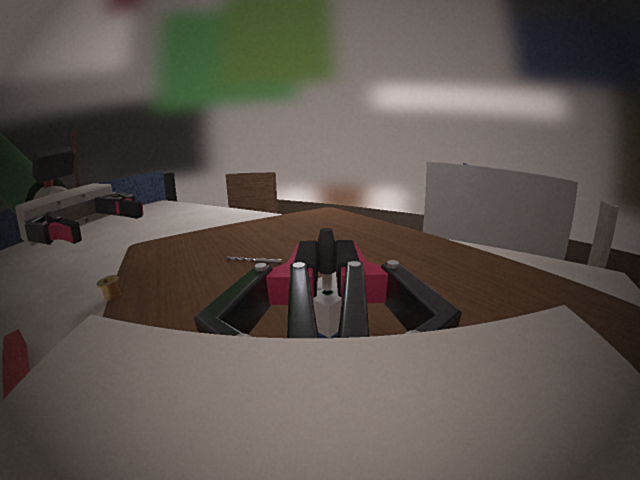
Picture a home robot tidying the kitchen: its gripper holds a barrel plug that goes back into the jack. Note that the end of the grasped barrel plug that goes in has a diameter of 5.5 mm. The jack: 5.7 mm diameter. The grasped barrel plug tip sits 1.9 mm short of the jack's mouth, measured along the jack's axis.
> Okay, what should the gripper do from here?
It's lined up and straight, so slide it straight in.
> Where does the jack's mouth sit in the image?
(327, 292)
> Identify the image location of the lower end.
(327, 289)
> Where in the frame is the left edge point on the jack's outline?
(322, 292)
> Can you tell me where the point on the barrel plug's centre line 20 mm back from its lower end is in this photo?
(326, 254)
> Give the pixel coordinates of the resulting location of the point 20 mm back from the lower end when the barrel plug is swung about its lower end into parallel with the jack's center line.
(326, 254)
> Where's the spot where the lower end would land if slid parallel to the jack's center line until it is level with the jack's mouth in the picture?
(327, 292)
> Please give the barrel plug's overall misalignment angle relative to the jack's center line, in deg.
0.0
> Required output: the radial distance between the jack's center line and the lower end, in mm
0
